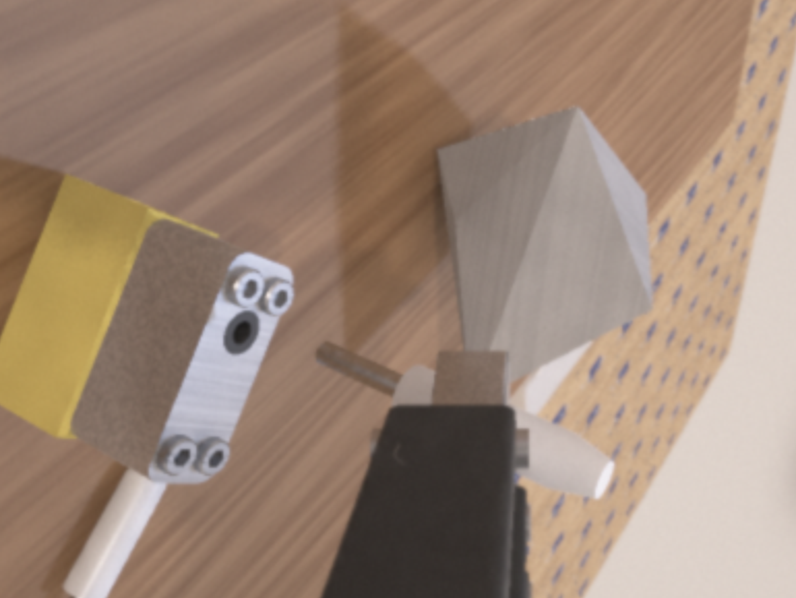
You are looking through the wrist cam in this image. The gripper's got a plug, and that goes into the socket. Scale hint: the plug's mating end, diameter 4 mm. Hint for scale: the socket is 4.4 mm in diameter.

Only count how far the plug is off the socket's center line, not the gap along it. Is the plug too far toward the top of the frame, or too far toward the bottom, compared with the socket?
Too far toward the top

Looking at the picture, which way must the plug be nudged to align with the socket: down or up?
Down

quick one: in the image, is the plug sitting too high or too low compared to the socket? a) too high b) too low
a
